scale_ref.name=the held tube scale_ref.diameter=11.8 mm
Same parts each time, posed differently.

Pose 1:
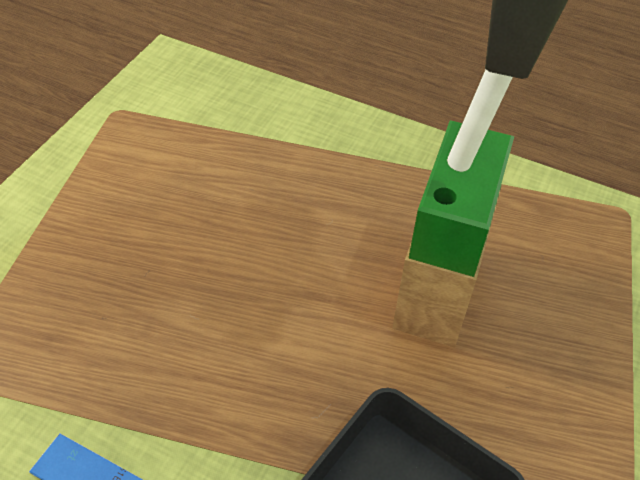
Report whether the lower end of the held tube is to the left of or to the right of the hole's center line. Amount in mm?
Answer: right, 3.0 mm
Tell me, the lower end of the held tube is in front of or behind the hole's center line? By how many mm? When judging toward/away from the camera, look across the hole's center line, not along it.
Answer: behind, 3.0 mm

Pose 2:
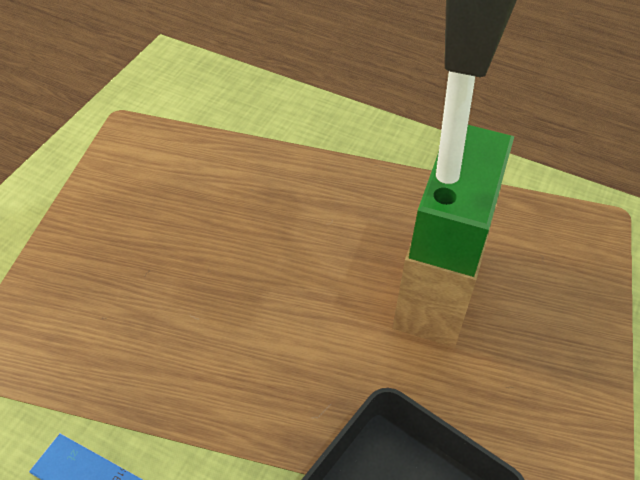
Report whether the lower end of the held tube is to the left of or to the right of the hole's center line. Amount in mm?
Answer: left, 1.0 mm
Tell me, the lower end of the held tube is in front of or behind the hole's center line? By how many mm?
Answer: behind, 2.5 mm

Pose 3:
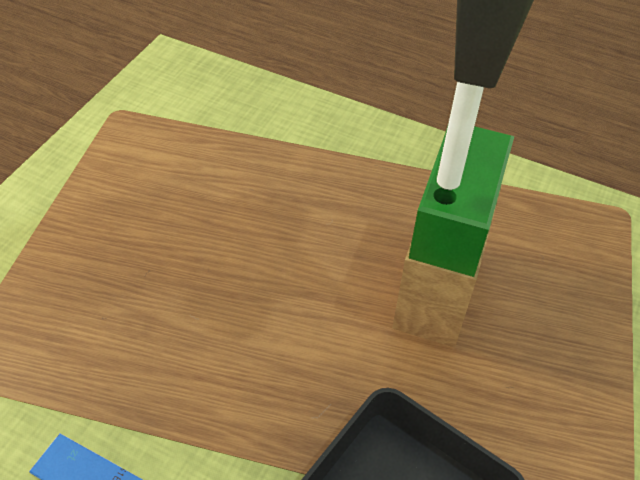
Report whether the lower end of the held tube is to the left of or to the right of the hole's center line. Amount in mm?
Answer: 0.0 mm
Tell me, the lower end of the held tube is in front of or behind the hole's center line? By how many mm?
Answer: 0.0 mm

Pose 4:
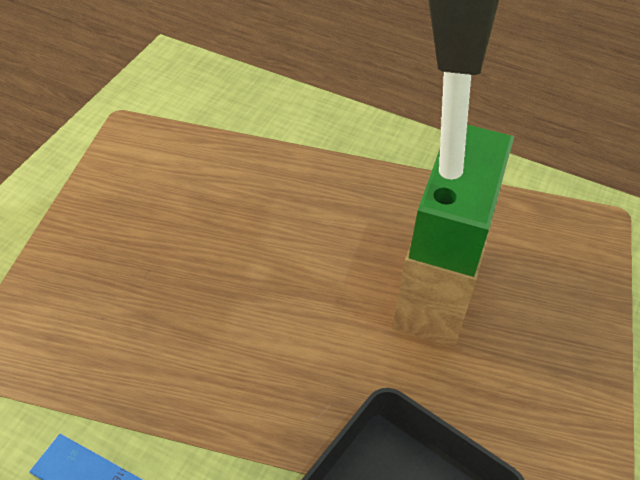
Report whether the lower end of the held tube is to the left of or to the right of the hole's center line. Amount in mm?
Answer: right, 0.1 mm
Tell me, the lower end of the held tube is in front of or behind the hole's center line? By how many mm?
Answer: 0.0 mm

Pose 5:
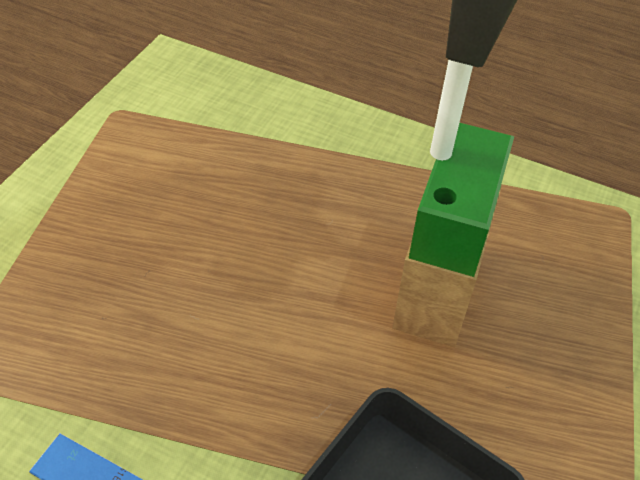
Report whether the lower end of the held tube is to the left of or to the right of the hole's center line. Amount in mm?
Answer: left, 7.0 mm
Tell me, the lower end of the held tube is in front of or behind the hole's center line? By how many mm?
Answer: behind, 31.1 mm

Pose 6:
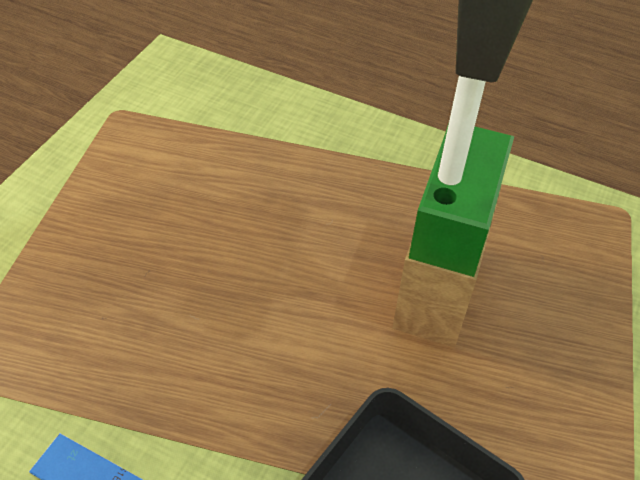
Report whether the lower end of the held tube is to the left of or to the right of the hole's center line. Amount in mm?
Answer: right, 0.1 mm
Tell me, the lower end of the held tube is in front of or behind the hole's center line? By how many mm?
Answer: 0.0 mm

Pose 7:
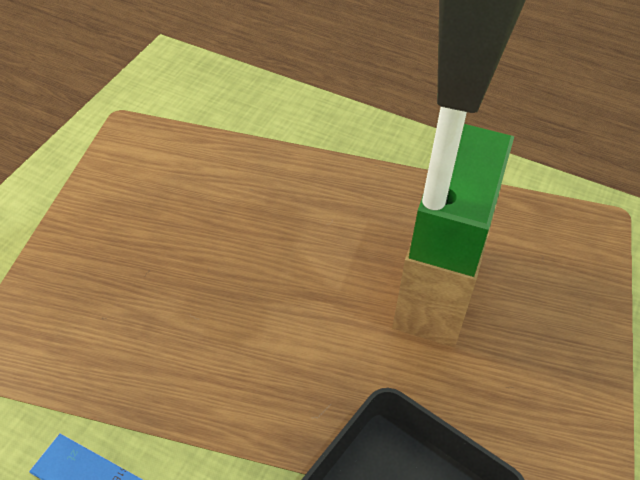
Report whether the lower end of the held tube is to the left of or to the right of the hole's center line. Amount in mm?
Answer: left, 5.0 mm
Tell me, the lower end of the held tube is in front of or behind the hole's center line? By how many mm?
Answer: in front, 5.6 mm

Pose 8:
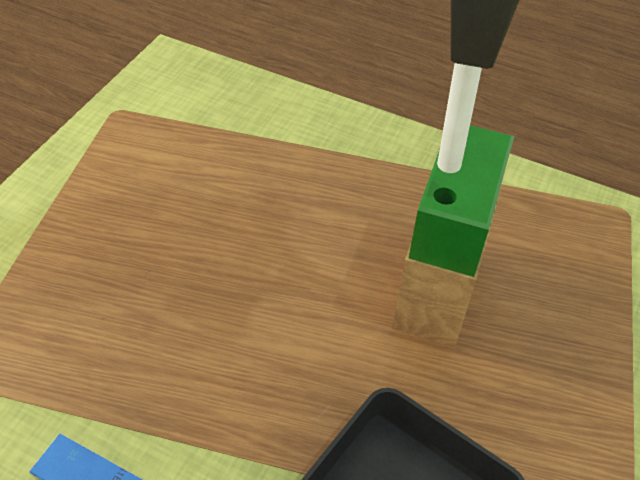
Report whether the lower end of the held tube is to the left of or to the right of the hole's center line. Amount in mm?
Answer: left, 1.4 mm
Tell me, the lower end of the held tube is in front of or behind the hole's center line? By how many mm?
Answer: behind, 2.0 mm
